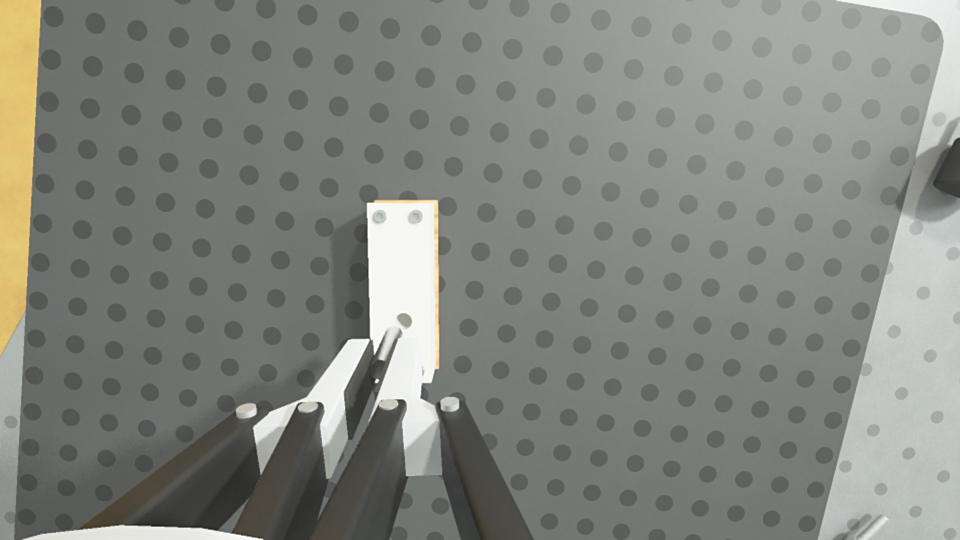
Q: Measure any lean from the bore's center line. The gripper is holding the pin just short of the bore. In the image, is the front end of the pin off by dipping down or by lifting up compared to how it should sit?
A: up
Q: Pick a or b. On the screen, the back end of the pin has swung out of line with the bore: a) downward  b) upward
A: a
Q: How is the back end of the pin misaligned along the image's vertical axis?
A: Tilted down
